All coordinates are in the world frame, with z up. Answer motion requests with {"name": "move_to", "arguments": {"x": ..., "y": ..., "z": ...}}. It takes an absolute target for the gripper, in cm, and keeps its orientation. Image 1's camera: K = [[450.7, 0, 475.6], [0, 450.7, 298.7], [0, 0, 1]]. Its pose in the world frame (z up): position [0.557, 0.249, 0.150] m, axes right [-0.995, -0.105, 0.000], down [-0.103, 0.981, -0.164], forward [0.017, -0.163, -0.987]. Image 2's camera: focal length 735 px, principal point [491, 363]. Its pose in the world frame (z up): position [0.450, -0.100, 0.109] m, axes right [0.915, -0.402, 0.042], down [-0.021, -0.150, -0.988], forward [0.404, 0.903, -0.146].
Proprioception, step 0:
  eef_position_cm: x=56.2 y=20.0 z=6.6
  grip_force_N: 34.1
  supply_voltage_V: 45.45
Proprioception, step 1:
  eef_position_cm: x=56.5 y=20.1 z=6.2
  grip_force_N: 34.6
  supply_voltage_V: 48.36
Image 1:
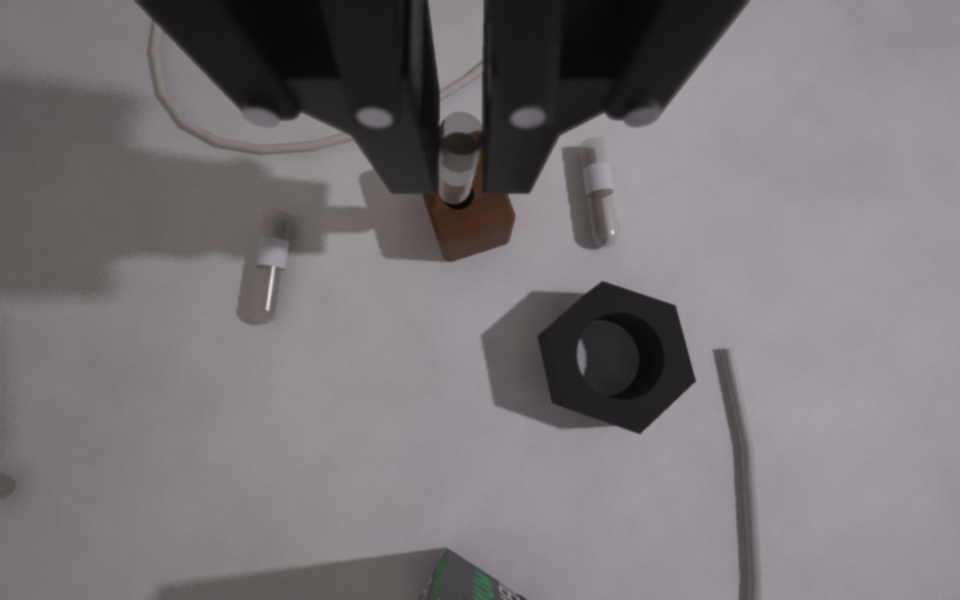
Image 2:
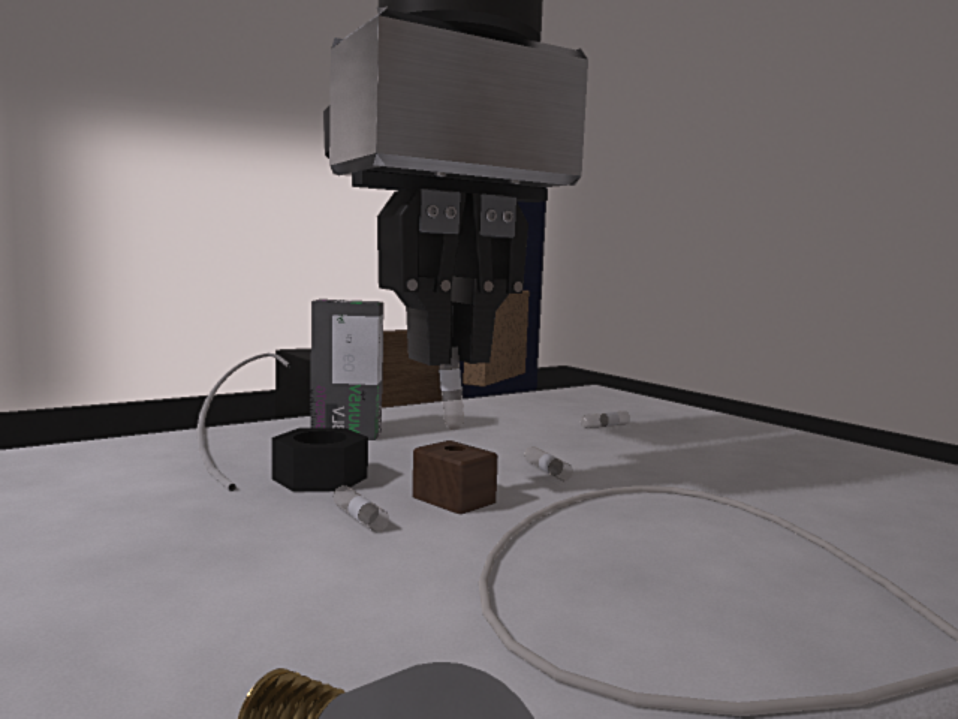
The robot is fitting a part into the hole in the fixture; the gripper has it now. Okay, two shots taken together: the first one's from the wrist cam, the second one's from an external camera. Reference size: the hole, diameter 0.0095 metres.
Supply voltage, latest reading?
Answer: 48.36 V
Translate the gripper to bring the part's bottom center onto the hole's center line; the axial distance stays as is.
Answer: {"name": "move_to", "arguments": {"x": 56.4, "y": 19.9, "z": 6.2}}
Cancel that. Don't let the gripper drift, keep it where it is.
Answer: {"name": "move_to", "arguments": {"x": 56.5, "y": 20.1, "z": 6.2}}
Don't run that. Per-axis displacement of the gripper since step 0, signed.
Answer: x=0.3 y=0.1 z=-0.4
